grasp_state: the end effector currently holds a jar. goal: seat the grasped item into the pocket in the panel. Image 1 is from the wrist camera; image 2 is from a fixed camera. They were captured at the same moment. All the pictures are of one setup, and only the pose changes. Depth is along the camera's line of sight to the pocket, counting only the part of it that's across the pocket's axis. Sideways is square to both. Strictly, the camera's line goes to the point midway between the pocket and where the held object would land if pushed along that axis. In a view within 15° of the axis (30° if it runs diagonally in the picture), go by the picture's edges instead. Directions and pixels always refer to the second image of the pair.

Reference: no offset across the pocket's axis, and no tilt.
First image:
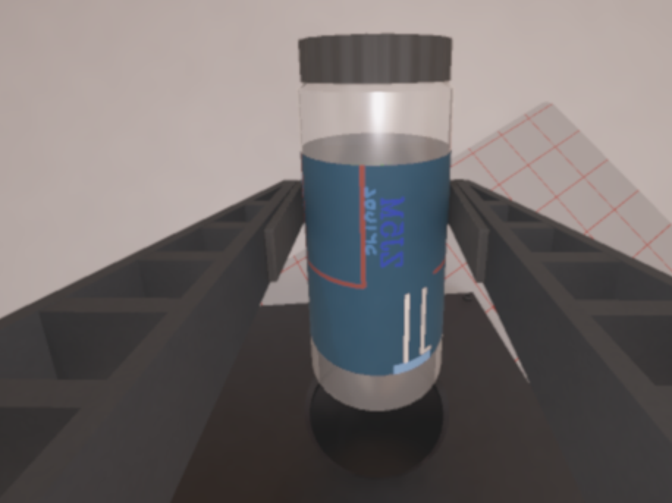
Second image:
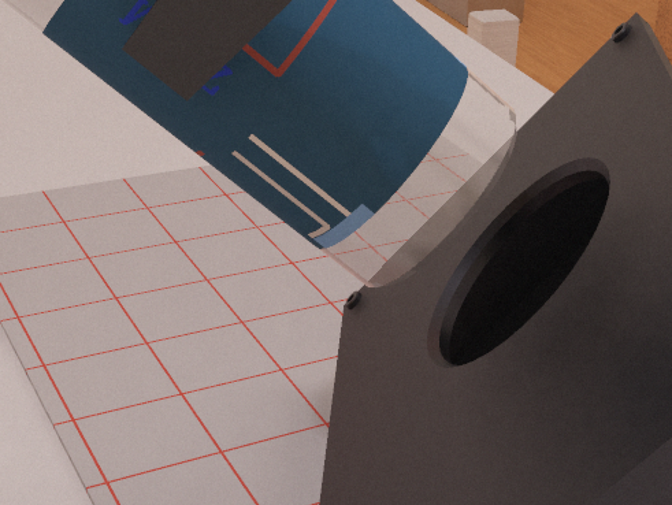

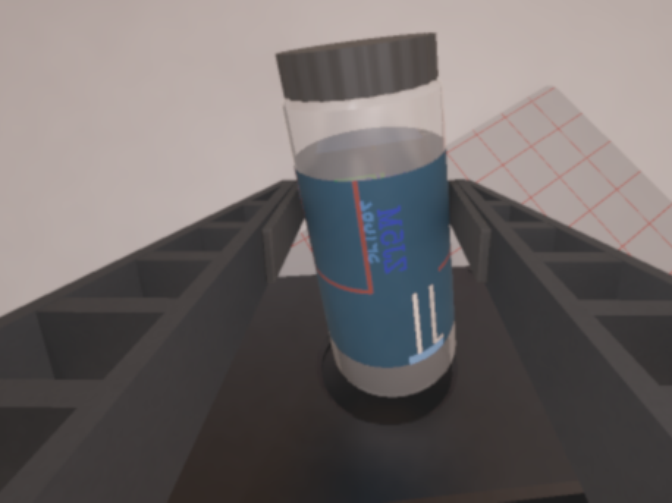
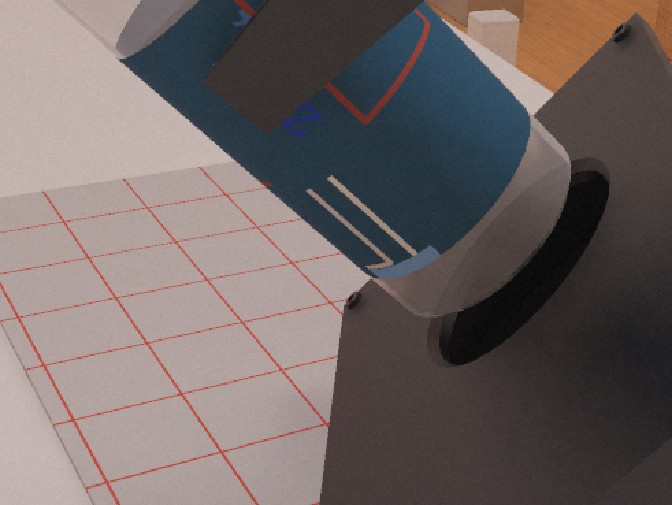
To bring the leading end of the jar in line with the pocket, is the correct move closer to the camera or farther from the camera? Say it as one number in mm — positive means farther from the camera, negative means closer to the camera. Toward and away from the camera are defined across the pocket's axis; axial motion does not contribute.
-3
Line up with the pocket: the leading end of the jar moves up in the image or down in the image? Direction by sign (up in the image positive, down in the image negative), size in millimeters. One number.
-1
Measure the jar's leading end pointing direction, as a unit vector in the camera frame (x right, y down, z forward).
[0.66, 0.57, 0.48]
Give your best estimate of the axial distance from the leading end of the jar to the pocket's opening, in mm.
8 mm

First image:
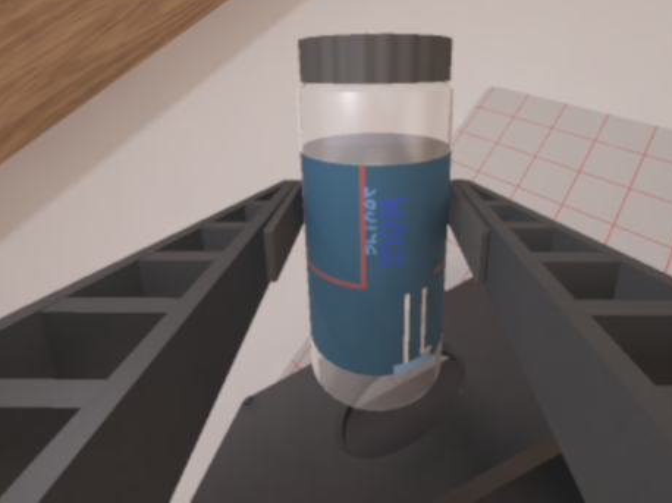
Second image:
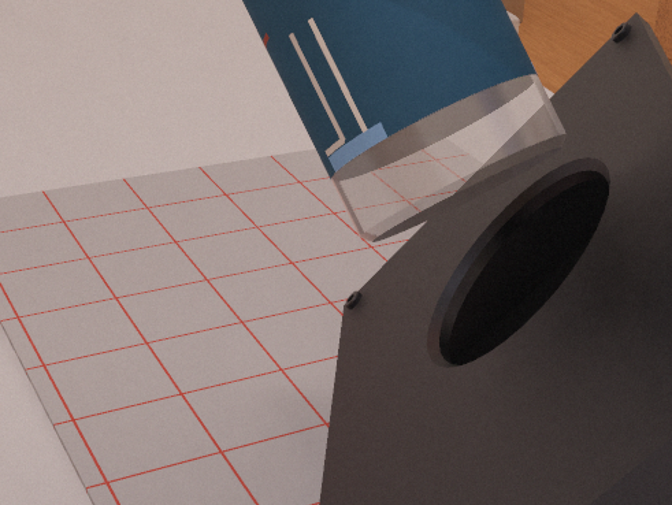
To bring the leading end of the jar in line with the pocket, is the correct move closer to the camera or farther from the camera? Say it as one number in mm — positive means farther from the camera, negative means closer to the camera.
2
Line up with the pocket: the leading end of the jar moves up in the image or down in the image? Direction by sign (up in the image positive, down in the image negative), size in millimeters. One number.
-4
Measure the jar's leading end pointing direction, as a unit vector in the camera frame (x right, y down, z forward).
[0.44, 0.90, 0.03]
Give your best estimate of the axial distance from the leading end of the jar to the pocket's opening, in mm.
18 mm

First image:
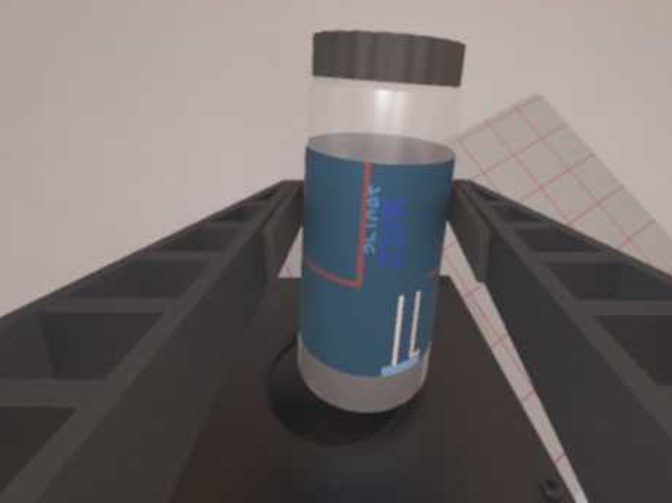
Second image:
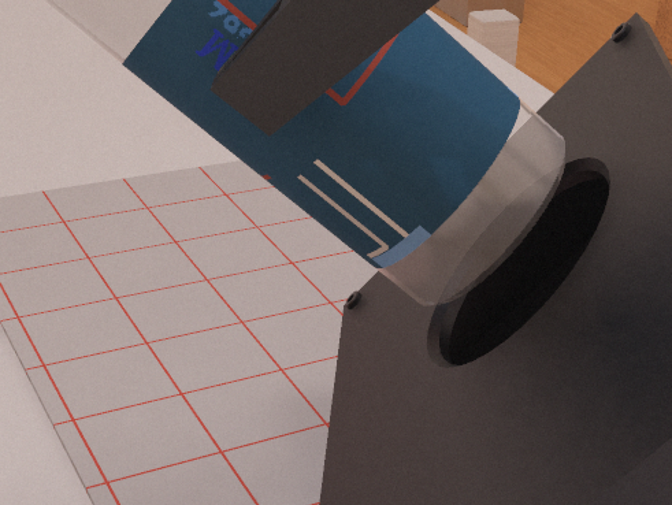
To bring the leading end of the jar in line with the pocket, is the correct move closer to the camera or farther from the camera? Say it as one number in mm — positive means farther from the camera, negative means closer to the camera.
-8
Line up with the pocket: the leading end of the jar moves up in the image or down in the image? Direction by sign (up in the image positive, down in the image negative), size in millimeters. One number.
-3
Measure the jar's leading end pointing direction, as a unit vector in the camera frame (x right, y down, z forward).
[0.74, 0.59, 0.31]
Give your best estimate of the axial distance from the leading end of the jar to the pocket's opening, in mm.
6 mm

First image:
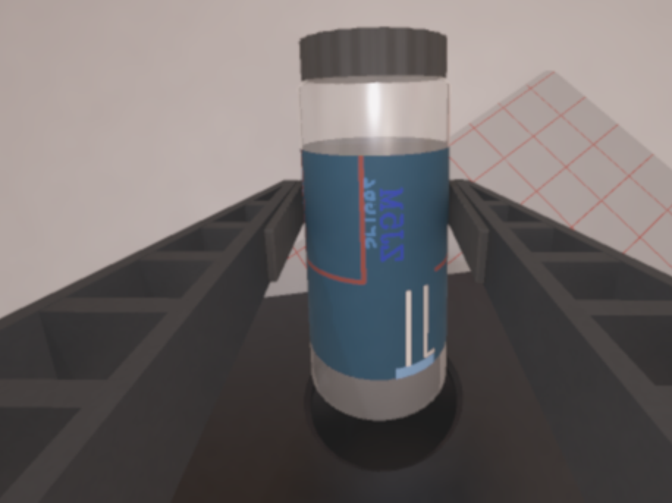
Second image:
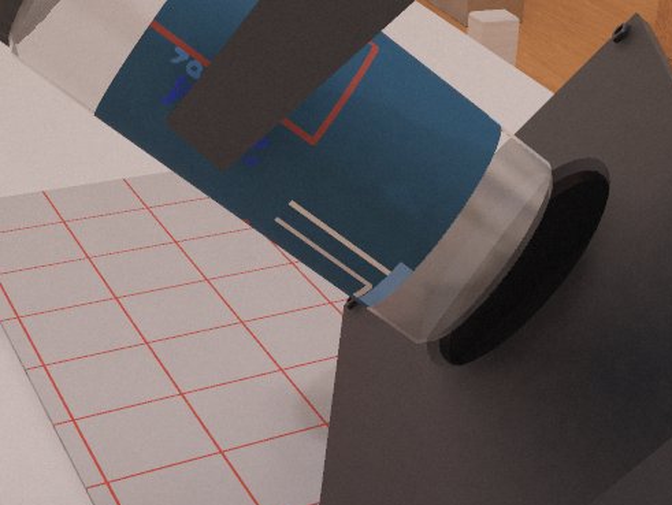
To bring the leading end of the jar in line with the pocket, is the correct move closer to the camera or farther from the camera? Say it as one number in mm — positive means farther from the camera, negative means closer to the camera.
0
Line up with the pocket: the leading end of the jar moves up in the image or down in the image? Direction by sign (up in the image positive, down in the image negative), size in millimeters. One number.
3
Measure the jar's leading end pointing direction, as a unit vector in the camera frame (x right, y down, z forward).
[0.79, 0.56, 0.25]
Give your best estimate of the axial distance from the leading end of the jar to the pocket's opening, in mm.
6 mm

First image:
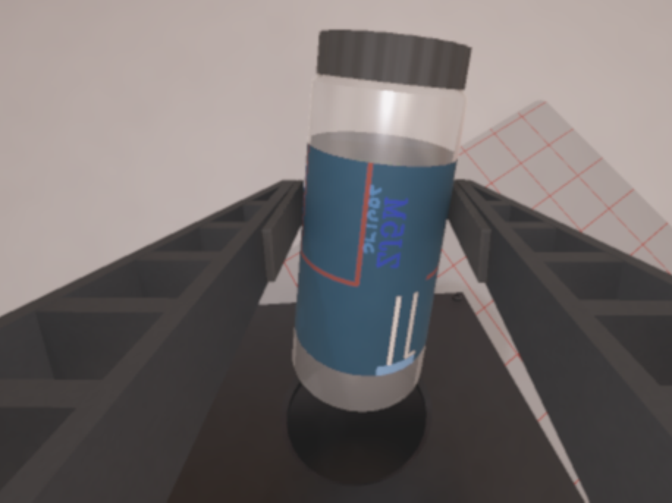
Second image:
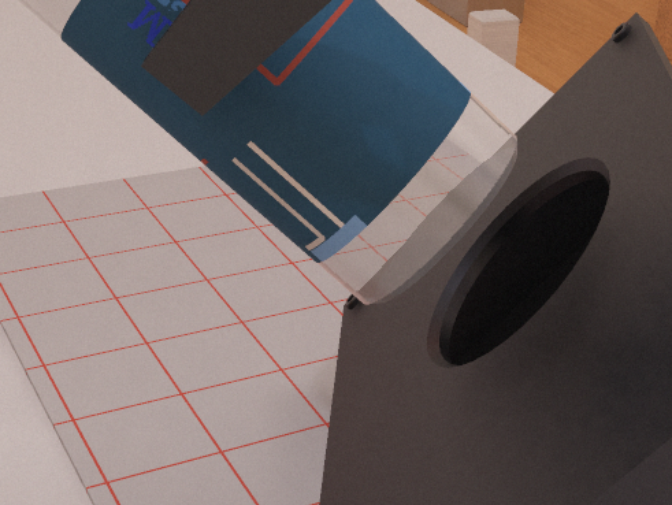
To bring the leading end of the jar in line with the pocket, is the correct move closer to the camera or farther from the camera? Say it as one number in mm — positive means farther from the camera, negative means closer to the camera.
-2
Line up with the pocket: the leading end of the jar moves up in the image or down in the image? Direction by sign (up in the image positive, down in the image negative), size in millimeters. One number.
4
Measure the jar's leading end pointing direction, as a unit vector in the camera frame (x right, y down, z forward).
[0.73, 0.64, 0.25]
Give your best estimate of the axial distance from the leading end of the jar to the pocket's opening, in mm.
17 mm
